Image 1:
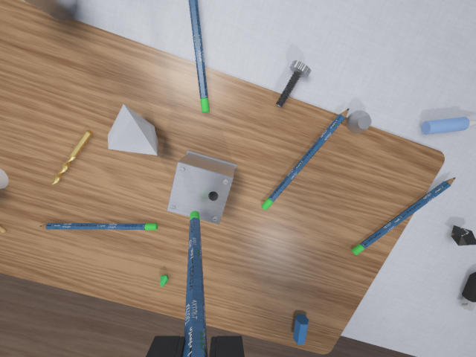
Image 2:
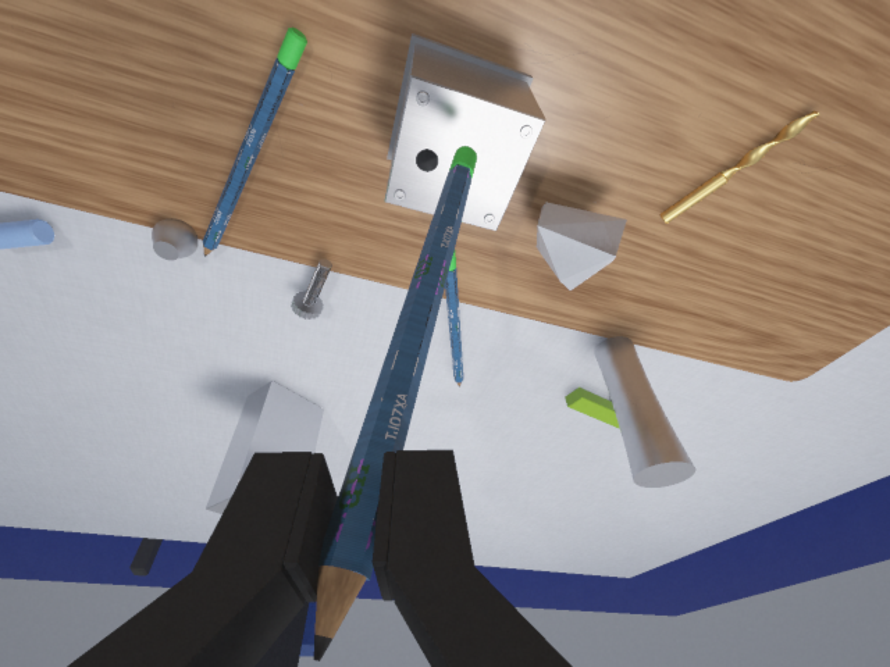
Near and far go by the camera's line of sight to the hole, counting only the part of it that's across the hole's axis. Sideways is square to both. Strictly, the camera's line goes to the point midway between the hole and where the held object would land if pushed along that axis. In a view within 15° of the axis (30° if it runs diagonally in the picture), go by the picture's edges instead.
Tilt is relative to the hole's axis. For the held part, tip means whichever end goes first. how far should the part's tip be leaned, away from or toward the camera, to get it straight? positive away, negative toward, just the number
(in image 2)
+2°
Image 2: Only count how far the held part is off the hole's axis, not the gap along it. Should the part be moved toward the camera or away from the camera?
away from the camera
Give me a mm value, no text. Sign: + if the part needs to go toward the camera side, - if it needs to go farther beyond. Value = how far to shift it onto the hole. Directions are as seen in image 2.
-8.9
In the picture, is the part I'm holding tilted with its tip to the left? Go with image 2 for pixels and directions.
No
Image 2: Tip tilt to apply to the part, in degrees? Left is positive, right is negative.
+11°
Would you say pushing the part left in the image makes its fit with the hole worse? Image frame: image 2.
No
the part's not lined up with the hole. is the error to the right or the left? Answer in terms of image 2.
to the right
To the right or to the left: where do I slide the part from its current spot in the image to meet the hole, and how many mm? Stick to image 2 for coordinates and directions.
To the left, 14.0 mm
